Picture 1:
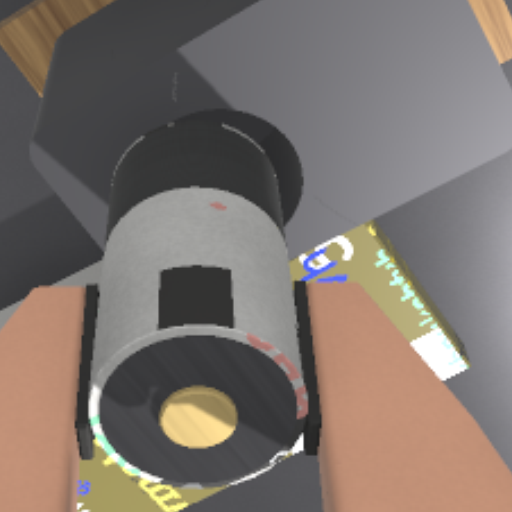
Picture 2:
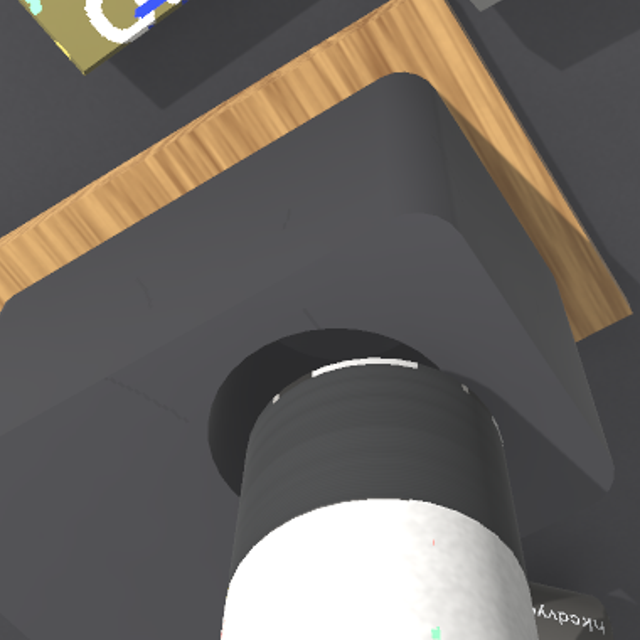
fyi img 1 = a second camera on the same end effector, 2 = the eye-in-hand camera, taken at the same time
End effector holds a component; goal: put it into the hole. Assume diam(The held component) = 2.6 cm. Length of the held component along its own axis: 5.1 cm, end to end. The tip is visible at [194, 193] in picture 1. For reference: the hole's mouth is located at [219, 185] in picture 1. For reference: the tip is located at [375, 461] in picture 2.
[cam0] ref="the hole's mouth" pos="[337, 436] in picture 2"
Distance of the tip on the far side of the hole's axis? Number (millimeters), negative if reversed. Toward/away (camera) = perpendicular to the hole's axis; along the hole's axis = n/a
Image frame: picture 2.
0

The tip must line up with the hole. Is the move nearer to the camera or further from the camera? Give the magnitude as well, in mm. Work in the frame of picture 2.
0 mm
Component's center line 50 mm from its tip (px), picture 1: [198, 413]
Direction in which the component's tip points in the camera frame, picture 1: [-0.01, -0.57, 0.82]
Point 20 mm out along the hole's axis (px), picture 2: [333, 582]
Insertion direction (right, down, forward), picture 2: [-0.03, -0.48, 0.88]
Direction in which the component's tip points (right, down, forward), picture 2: [-0.03, -0.48, 0.88]
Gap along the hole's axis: 3 mm
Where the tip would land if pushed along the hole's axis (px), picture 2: [374, 439]
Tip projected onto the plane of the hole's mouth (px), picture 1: [194, 182]

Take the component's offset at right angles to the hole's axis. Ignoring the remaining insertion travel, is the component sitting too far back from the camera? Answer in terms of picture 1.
No.

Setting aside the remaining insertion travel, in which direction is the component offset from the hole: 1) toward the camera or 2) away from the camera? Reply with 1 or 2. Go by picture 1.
1
